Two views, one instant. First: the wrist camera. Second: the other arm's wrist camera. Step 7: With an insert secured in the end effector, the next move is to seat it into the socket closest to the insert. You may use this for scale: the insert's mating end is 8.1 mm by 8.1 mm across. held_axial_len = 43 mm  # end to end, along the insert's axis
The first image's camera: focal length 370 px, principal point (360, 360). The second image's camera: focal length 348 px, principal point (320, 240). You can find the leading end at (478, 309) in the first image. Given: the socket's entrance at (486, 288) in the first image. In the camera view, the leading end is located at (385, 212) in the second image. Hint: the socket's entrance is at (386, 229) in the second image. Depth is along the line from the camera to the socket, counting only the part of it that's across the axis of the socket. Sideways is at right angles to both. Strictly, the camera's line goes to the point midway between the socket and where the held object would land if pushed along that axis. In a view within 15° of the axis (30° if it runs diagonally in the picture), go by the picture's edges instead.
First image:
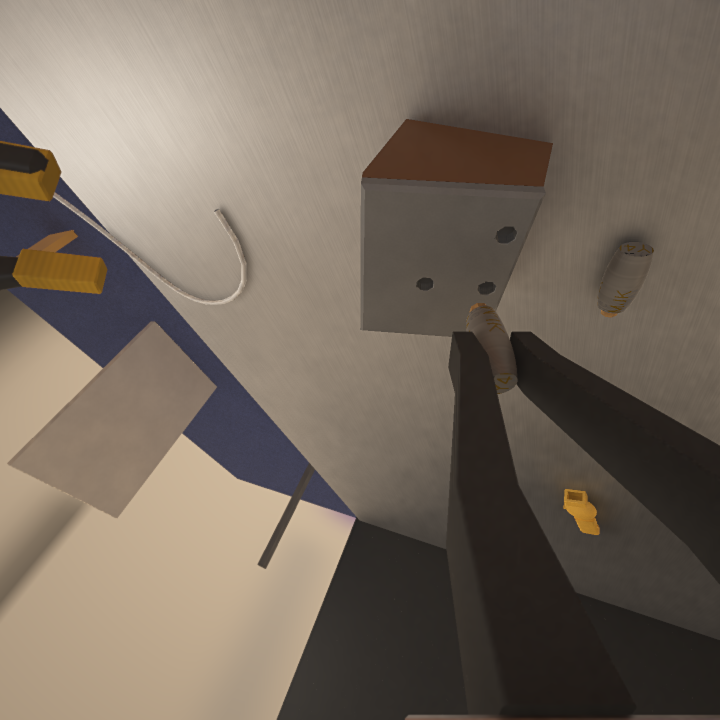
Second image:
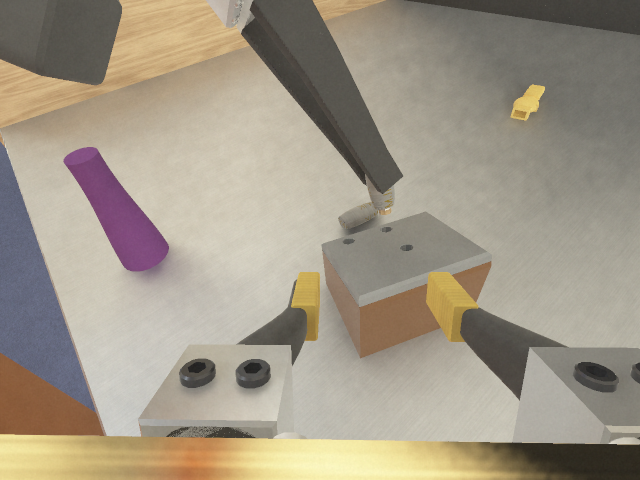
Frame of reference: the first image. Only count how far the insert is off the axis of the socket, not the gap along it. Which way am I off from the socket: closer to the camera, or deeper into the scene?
Closer to the camera.
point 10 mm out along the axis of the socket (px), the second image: (385, 217)
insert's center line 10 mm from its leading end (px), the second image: (383, 199)

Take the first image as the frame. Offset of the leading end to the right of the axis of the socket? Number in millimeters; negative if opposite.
-5
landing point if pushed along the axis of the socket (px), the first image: (475, 284)
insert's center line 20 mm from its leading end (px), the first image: (487, 340)
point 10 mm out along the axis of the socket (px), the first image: (488, 302)
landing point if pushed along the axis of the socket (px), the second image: (387, 233)

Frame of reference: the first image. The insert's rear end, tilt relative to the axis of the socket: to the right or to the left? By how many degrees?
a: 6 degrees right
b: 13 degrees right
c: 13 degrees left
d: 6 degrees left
a

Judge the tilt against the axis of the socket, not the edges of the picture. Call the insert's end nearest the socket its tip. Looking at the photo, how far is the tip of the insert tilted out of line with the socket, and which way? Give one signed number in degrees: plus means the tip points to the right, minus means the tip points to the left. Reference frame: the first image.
-6°
